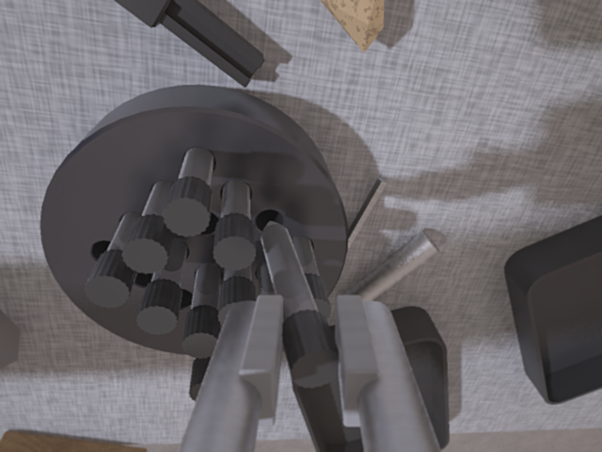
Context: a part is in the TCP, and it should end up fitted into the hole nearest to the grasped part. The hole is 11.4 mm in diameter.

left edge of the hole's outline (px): [255, 223]
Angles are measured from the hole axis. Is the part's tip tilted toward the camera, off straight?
No.
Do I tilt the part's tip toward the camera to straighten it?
Yes.
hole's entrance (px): [269, 222]
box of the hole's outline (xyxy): [255, 210, 283, 233]
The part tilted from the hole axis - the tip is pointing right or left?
left
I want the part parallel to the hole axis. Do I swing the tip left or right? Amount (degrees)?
right, 6°
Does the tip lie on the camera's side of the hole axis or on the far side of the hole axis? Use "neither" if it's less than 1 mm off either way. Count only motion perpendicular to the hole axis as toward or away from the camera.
camera's side
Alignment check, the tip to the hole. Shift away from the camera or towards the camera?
away
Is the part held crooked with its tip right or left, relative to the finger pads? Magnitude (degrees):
left, 13°
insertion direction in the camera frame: [-0.14, -0.53, 0.84]
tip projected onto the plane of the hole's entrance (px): [269, 212]
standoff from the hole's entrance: 8.9 mm
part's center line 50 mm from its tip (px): [297, 308]
